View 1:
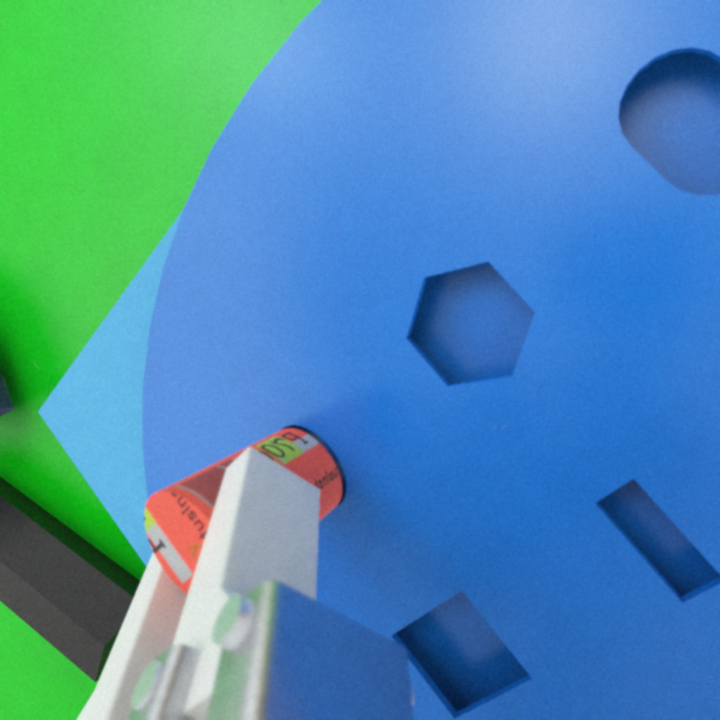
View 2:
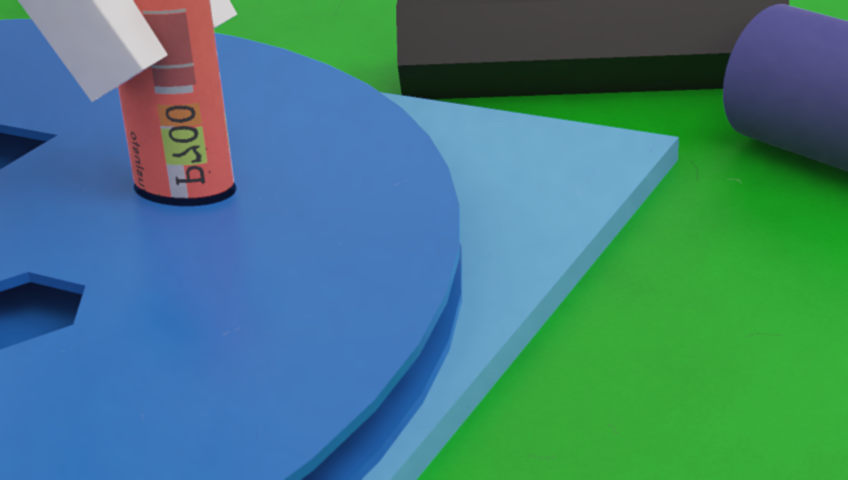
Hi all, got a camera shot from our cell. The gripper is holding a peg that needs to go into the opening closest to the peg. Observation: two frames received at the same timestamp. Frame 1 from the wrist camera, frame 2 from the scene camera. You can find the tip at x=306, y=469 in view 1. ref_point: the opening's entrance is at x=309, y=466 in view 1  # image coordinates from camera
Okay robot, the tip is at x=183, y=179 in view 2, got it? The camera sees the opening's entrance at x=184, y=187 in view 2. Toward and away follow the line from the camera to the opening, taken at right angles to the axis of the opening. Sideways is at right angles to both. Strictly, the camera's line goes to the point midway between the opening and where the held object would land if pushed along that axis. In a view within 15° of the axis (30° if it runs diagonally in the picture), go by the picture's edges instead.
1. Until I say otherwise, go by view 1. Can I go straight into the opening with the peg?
Yes. It's lined up and straight, so guide it straight in.
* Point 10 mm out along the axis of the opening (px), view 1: x=285, y=483
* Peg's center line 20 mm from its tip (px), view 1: x=252, y=505
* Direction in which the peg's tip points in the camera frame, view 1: [0.40, -0.14, 0.91]
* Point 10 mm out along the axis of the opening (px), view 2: x=177, y=137
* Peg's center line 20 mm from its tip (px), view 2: x=168, y=78
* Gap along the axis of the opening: 1.6 mm
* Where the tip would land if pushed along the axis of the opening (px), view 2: x=184, y=187
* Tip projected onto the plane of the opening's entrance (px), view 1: x=309, y=466
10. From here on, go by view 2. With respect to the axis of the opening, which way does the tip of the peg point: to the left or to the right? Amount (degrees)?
0°
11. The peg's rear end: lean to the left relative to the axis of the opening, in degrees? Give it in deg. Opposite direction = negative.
0
